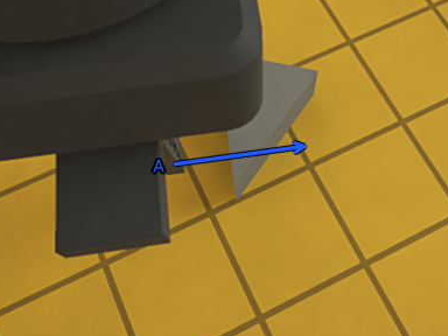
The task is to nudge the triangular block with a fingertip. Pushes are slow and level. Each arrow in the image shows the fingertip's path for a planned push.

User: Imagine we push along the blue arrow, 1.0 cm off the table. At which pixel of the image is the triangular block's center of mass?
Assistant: (257, 110)

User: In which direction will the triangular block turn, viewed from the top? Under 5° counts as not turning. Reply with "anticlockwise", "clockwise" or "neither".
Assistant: anticlockwise
